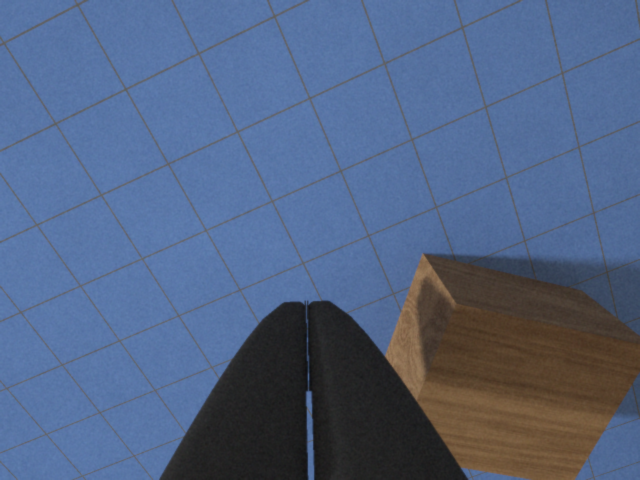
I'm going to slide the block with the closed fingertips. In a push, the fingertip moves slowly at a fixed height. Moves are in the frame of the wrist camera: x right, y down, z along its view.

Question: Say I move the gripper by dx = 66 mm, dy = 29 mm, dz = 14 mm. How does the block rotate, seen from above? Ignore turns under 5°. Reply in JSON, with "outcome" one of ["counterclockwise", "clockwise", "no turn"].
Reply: {"outcome": "no turn"}

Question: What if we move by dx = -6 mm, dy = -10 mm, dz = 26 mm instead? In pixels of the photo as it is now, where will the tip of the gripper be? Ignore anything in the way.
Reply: (293, 276)

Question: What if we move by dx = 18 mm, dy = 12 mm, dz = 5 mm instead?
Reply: (359, 344)
